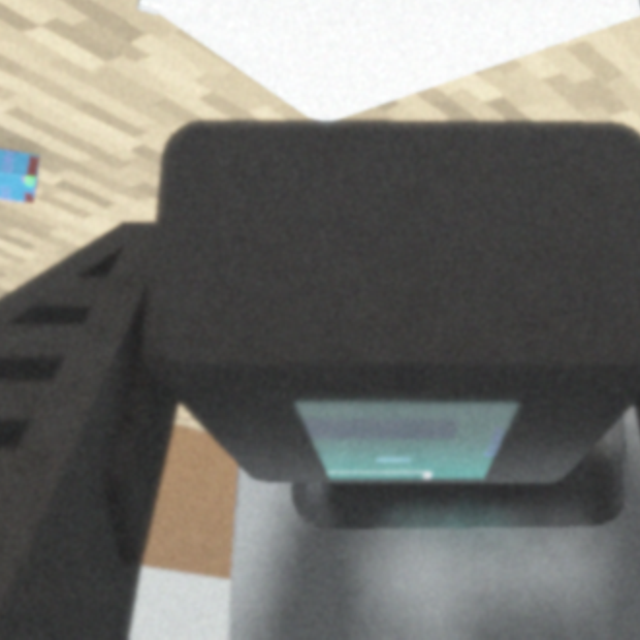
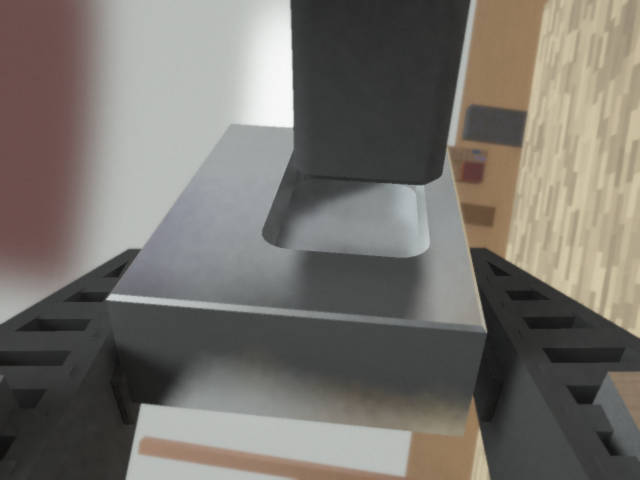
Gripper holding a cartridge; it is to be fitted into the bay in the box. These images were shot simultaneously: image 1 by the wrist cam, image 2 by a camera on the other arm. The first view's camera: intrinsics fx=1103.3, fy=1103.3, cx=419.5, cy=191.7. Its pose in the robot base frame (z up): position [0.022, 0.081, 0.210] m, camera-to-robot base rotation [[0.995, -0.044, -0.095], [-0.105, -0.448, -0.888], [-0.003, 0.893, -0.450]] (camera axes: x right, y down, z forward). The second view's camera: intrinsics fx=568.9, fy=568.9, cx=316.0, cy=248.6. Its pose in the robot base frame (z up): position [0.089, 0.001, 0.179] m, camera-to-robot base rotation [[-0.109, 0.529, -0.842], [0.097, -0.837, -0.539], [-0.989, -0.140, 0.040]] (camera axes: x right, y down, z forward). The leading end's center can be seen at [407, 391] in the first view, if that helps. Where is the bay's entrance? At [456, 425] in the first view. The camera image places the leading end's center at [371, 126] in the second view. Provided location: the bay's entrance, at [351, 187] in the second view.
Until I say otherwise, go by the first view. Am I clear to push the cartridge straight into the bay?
No. Tilt the cartridge's back end 7° left, pivoting on its leading end. Move the cartridge 4.5 mm right and 2.2 mm down in the image. Then guide it straight in.
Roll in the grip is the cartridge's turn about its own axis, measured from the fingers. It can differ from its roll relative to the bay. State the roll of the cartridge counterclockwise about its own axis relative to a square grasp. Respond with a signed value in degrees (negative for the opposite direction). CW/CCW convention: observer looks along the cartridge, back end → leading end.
0
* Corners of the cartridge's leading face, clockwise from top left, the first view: [262, 315], [552, 316], [559, 470], [253, 470]
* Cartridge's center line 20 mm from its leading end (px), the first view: [407, 342]
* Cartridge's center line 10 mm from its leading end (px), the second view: [376, 58]
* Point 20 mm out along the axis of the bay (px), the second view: [359, 45]
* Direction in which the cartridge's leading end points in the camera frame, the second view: [0.00, 0.78, 0.63]
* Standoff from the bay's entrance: 7.9 mm
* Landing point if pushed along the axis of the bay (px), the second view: [367, 176]
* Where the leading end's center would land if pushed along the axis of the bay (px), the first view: [415, 406]
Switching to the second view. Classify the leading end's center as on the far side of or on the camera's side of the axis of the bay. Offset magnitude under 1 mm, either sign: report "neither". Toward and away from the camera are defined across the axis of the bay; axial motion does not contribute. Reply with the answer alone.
Far side
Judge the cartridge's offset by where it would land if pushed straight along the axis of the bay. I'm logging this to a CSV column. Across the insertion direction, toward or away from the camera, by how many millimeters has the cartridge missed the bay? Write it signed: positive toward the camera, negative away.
-4.4
